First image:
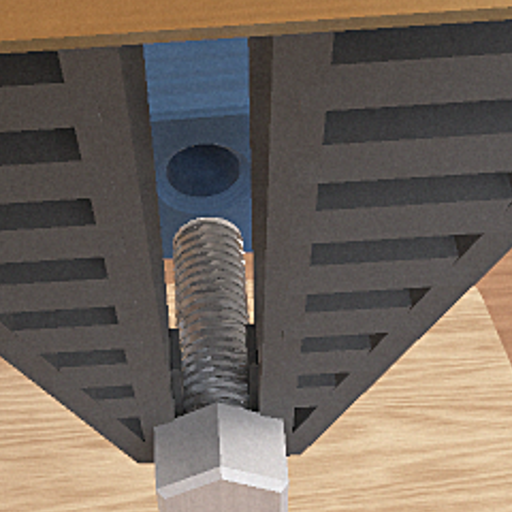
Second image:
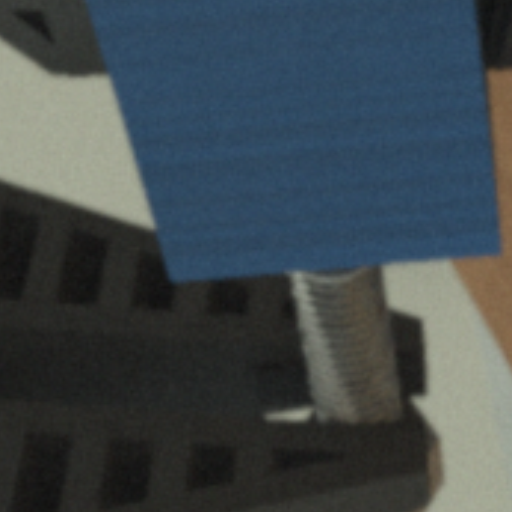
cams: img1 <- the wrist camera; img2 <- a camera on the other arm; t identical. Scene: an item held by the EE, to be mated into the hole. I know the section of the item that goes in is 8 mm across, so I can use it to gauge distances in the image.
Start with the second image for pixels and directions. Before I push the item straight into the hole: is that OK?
Yes. It's lined up and straight, so push it straight in.
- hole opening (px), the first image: [204, 180]
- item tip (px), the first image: [207, 240]
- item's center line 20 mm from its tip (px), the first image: [216, 386]
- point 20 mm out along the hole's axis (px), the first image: [216, 320]
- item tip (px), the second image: [332, 244]
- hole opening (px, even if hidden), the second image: [315, 167]
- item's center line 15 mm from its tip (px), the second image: [350, 359]
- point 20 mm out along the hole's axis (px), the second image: [350, 334]
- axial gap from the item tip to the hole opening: 9 mm
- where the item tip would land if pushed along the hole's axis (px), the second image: [315, 166]
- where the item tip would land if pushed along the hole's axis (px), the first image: [202, 180]
